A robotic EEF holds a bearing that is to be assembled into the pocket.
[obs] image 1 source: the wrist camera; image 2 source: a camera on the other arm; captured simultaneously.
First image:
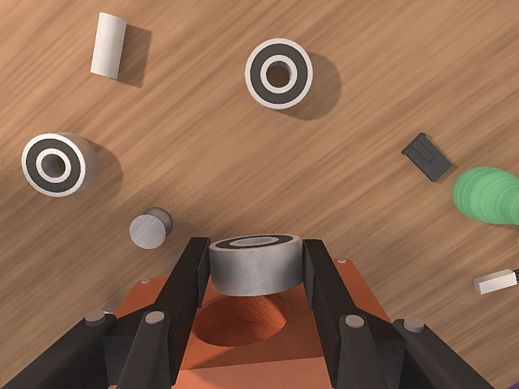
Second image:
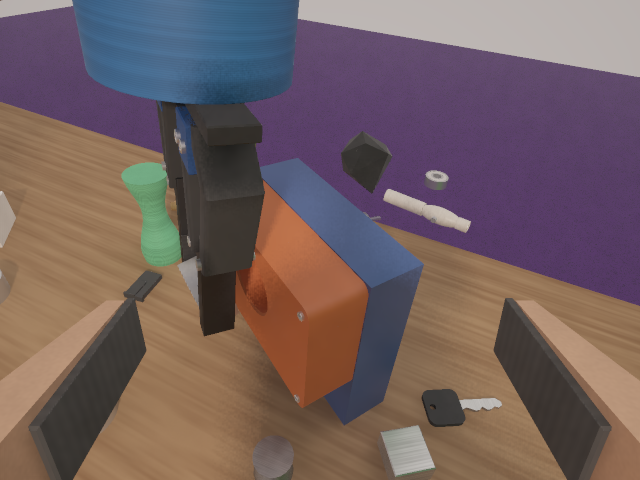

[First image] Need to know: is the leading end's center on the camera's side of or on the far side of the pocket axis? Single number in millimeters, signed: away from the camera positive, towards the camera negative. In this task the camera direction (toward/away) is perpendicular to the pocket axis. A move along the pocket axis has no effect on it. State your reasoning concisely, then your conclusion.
The first image: leading end at (258, 281), pocket at (240, 314)
The second image: leading end at (222, 282), pocket at (249, 279)
Let g be the gap along the axis, d the offset away from the first image's camera, and s the offset to the right in the first image
s ≈ 8.8 mm
In the first image it looks 11.5 mm out along the axis: 0.86 g + 0.51 d - 0.02 s = 11.5
In the second image it looks -3.9 mm across the axis (down is positive): 0.75 d - 0.66 s = -3.9
Solving: g = 12.1 mm, d = 2.5 mm
Answer: 2.5

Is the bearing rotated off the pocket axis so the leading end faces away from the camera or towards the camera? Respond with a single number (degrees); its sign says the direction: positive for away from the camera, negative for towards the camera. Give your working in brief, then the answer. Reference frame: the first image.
Leading end at (258, 281)
10 mm back along its center line: (255, 257)
If it were straight, that would be at (255, 258)
The difference has a component of 1.8 px away from the camera
At about 0.95 px/mm, that's 1.8 / 0.95 = 1.9 mm
Its back end leans asin(1.9 / 10) = 11° that way, so its leading end points towards the camera
Answer: -11
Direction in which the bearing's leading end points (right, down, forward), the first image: [0.09, 1.00, 0.02]
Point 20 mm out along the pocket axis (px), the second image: (213, 293)
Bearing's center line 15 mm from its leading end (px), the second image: (196, 295)
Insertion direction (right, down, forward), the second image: [0.84, -0.30, 0.45]
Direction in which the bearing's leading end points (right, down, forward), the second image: [0.84, -0.44, 0.31]
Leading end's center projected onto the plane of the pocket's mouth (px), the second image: (243, 274)
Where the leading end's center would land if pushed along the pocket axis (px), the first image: (261, 307)

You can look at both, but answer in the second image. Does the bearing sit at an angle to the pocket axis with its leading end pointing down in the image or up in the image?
Up

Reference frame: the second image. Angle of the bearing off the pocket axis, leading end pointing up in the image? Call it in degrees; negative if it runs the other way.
7
